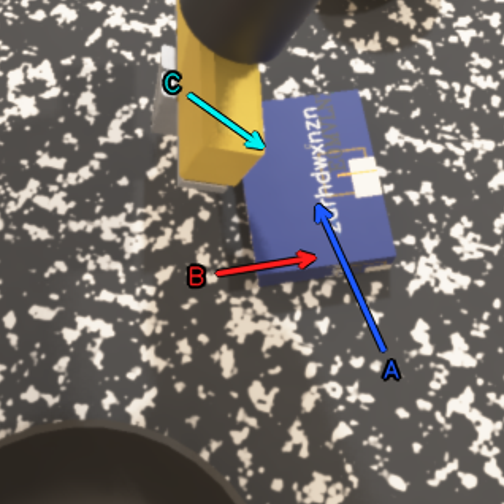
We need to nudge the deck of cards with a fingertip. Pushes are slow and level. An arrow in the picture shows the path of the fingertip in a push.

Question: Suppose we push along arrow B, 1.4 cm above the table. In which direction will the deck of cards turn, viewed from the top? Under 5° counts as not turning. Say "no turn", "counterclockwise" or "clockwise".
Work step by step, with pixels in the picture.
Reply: The push goes from (218, 273) to (312, 257).
In the picture, it goes mostly right.
The center of mass is at (309, 185). Projected to the push's height, it's at (310, 181).
The push's line passes below the center of mass.
Pushing right, below the center of mass, turns it counterclockwise.
Answer: counterclockwise
